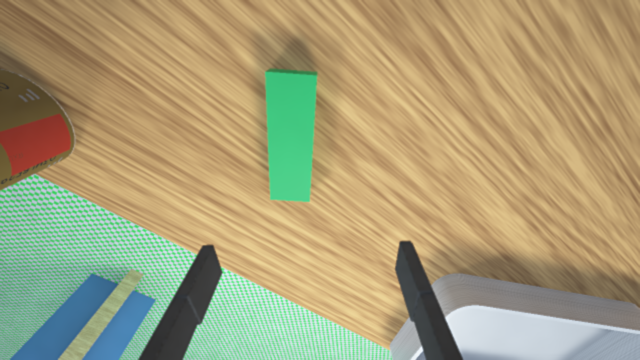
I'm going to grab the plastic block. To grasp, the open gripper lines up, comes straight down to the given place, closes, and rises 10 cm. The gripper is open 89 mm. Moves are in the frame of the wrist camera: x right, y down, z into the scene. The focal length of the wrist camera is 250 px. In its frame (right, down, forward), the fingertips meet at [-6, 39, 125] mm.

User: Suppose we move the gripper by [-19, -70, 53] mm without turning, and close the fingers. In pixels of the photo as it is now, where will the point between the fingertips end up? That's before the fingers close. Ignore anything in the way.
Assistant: [284, 135]

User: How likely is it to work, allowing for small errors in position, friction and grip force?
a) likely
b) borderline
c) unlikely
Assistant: a
